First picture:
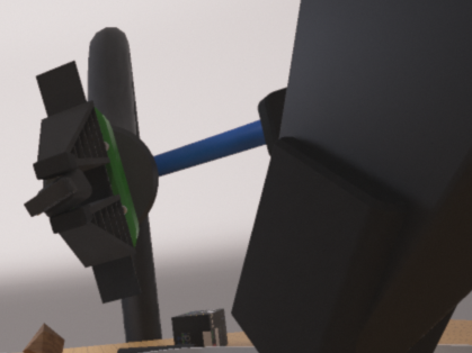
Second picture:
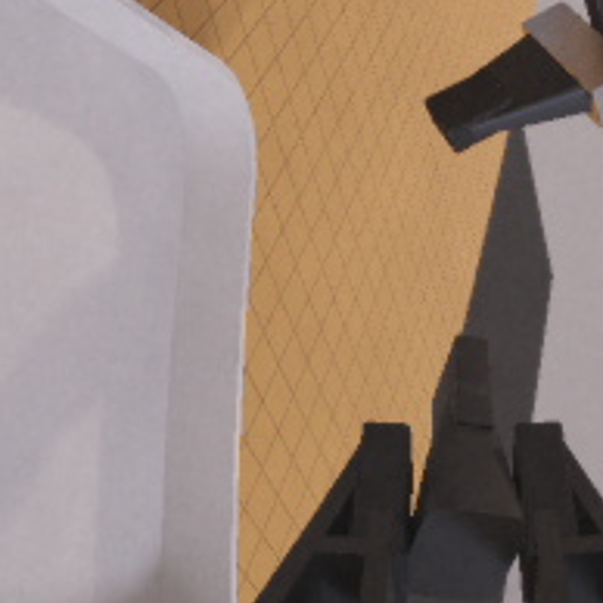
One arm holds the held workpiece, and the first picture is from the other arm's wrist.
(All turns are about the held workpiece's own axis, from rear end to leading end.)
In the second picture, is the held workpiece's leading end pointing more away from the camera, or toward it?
Away

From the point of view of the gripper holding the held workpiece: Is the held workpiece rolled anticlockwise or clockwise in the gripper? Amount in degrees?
Clockwise, 15°

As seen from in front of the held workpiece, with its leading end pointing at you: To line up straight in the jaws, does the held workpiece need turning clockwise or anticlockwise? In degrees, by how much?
Clockwise, 15°

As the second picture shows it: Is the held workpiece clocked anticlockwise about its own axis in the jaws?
No

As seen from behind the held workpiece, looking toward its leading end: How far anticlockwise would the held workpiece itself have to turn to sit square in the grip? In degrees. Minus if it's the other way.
15
